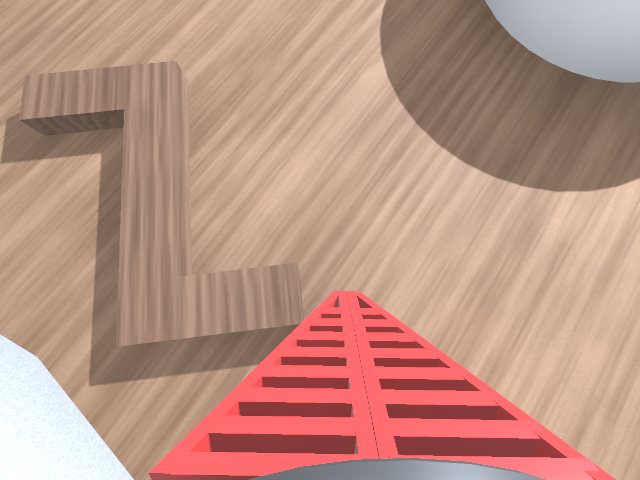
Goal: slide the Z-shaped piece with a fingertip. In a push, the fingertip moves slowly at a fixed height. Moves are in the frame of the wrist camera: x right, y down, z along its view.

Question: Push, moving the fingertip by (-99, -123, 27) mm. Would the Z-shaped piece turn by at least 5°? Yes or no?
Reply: Yes
